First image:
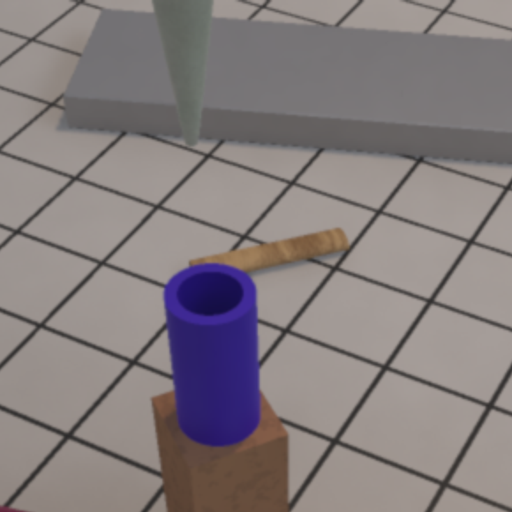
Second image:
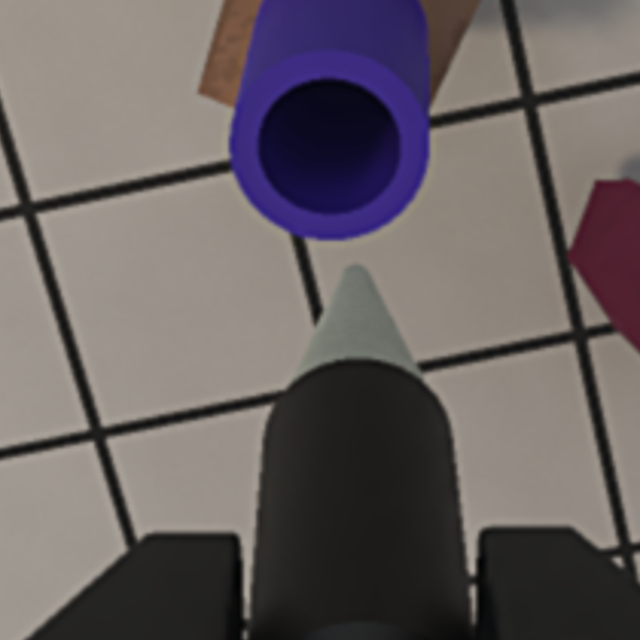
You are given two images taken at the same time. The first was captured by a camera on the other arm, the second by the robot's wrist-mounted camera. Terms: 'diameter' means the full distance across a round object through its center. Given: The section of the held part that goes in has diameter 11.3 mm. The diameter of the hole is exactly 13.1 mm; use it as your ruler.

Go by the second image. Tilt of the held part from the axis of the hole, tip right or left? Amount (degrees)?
Left, 1.5 degrees

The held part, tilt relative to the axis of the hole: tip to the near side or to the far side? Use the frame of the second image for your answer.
Far side

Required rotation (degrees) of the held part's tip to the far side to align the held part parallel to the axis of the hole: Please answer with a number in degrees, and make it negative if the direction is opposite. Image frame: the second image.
-3.3
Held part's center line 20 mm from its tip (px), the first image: (184, 31)
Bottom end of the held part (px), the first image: (191, 142)
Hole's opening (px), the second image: (329, 147)
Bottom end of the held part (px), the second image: (355, 278)

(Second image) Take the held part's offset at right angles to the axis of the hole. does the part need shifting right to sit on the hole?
no

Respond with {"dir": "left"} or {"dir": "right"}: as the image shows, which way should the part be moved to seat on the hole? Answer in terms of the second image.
{"dir": "left"}
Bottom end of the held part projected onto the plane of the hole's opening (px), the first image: (204, 305)
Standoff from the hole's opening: 35.7 mm
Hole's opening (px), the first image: (210, 293)
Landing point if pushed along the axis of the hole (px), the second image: (365, 130)

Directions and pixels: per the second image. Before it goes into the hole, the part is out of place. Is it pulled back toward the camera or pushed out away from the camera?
Pulled back

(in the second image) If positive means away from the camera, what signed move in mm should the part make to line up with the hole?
+1.9 mm
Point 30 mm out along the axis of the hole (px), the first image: (200, 159)
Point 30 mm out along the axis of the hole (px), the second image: (315, 269)
